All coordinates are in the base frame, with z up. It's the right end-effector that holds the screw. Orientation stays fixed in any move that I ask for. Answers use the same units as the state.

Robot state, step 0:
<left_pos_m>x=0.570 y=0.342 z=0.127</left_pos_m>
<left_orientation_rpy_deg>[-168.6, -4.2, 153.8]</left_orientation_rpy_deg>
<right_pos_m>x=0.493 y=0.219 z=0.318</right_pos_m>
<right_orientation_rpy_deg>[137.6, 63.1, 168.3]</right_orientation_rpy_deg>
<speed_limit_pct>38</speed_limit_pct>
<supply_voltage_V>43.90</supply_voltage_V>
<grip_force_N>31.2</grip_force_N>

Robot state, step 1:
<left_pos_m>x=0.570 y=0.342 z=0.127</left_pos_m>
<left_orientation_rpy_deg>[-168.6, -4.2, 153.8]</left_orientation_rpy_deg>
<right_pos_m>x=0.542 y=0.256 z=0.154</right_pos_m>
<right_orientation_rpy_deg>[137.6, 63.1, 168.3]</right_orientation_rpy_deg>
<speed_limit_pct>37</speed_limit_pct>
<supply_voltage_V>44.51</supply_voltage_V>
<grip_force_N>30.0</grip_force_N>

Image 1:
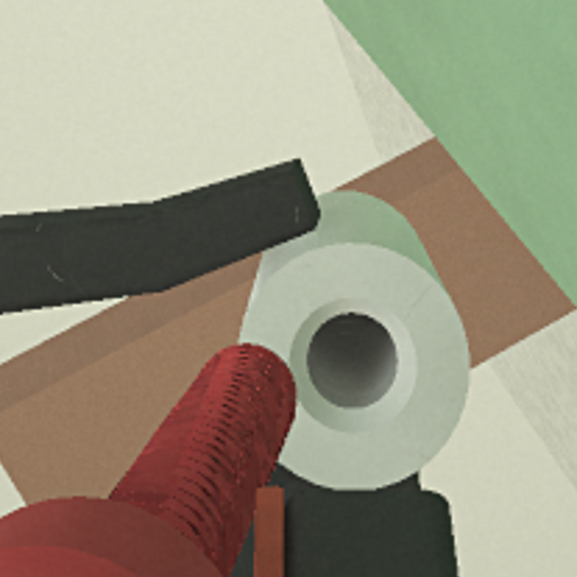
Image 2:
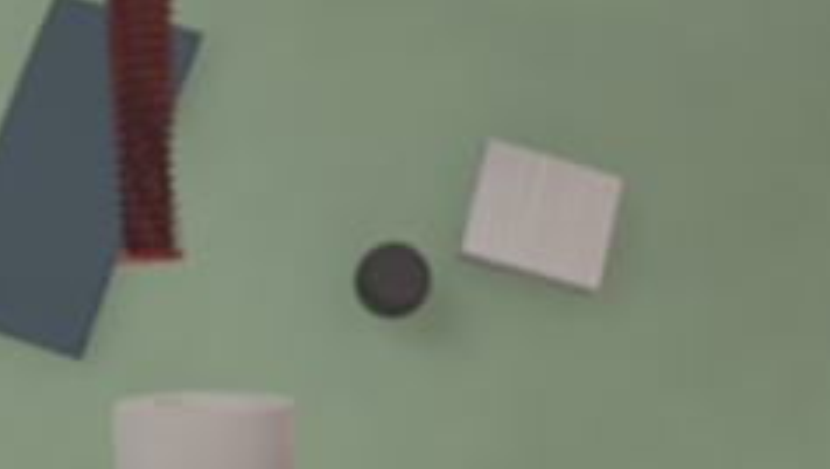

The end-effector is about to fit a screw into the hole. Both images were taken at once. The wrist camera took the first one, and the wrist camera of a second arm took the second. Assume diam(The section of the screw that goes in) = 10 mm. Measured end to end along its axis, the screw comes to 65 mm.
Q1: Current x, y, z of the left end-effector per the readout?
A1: x=0.570 y=0.342 z=0.127
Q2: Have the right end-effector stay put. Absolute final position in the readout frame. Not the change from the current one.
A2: x=0.542 y=0.256 z=0.154
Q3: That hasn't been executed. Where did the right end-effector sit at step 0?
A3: x=0.493 y=0.219 z=0.318
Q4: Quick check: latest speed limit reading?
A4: 37%
